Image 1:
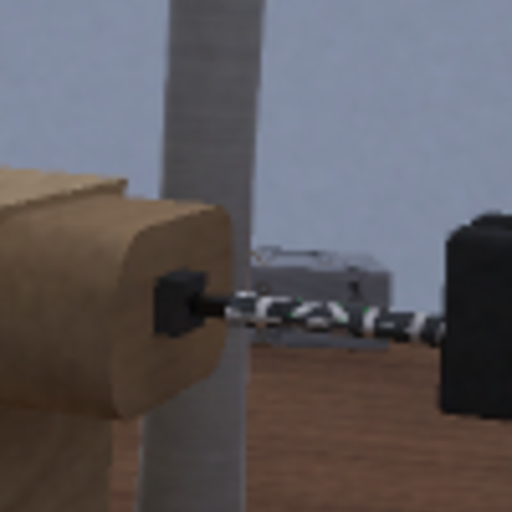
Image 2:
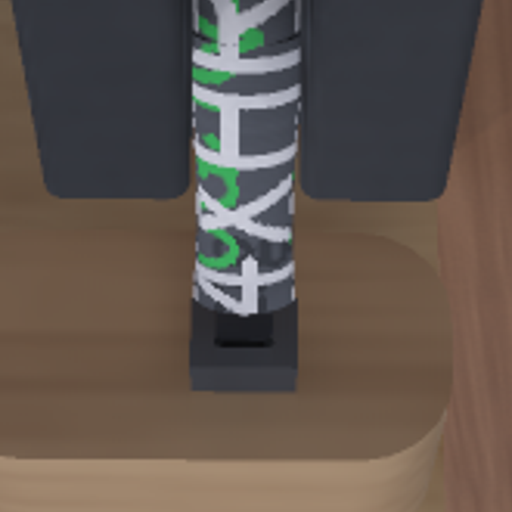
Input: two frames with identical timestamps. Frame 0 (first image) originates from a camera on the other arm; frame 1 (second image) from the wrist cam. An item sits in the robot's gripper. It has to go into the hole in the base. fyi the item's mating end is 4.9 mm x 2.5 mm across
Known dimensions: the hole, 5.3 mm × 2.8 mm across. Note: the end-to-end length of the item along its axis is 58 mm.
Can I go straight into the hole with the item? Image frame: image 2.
Yes. It's lined up and straight, so slide it straight in.
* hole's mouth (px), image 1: (193, 304)
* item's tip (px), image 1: (196, 304)
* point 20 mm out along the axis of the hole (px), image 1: (349, 321)
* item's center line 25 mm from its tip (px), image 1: (392, 326)
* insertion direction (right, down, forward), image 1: [-0.95, -0.04, 0.31]
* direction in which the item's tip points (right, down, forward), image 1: [-0.95, -0.04, 0.31]
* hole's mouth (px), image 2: (243, 332)
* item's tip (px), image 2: (243, 330)
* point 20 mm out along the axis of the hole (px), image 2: (245, 172)
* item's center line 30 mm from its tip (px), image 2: (246, 65)
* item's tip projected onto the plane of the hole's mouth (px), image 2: (243, 332)
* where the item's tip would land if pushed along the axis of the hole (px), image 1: (193, 304)
